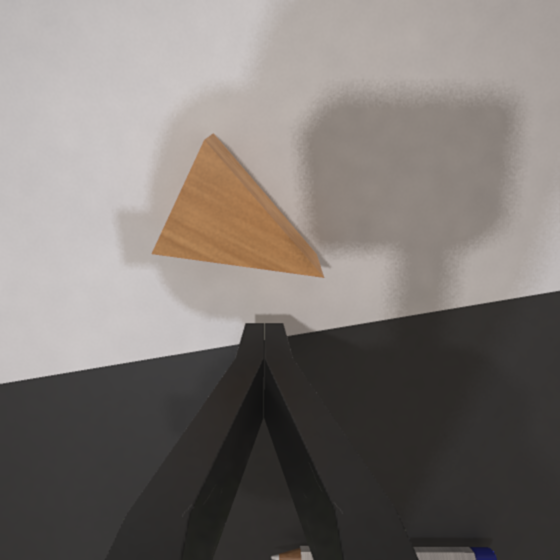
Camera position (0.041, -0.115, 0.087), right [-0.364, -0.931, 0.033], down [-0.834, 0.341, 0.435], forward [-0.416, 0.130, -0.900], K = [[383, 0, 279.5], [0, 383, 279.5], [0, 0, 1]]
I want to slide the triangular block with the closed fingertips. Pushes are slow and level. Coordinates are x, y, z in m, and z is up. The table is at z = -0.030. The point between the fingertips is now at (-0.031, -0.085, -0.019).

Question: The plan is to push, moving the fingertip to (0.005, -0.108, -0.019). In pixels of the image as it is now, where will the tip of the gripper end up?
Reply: (291, 232)

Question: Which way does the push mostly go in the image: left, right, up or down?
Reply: up

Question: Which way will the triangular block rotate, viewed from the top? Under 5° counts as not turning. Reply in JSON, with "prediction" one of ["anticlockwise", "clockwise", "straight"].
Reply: {"prediction": "anticlockwise"}
